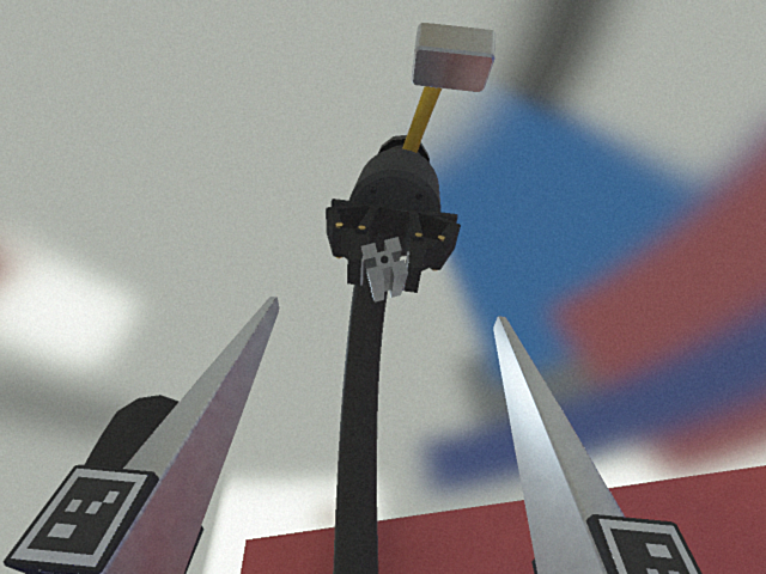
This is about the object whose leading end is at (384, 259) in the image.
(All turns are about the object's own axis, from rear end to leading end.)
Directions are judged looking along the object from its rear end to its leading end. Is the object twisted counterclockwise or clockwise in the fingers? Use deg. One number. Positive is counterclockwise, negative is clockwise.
-22

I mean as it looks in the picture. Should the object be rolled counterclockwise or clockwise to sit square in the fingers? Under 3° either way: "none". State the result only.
clockwise

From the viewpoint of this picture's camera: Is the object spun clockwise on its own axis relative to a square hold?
no
